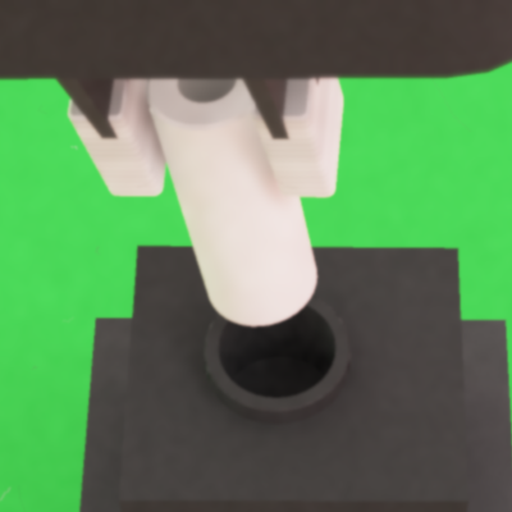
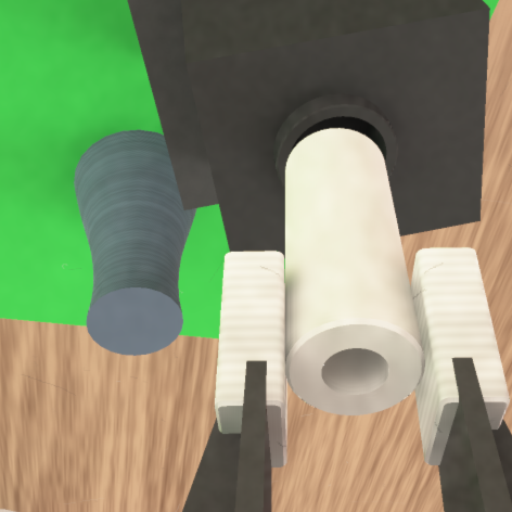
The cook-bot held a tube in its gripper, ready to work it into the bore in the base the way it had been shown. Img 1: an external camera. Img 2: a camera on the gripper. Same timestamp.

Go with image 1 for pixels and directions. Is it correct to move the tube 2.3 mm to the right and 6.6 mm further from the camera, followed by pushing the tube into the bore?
Not yet. That move goes the wrong way. Swing the tube's tail end 8 degrees to the right and 3 degrees nearer to the camera, pivoting on its tip. Shift the tube 2.3 mm to the right and 6.6 mm nearer to the camera. Then slide it straight in.
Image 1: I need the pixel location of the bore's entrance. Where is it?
(277, 347)
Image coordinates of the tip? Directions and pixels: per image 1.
(262, 280)
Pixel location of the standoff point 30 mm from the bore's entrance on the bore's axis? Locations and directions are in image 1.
(273, 259)
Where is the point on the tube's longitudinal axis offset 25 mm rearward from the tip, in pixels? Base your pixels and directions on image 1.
(239, 198)
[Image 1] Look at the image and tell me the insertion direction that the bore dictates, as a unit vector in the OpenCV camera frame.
[-0.03, 0.53, 0.85]
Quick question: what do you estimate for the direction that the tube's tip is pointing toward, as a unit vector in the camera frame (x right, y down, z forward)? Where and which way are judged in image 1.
[0.10, 0.56, 0.82]
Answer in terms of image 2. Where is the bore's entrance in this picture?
(337, 160)
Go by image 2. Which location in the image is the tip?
(335, 172)
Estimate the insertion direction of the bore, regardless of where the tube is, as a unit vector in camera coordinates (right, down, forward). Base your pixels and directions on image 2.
[-0.14, -0.60, 0.78]
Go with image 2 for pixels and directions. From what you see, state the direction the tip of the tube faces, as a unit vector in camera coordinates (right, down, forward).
[0.00, -0.59, 0.81]
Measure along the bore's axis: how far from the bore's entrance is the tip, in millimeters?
13.7 mm
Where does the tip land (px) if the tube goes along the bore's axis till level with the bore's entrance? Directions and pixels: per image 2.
(323, 138)
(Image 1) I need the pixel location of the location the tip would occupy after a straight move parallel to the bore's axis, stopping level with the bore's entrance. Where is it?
(264, 319)
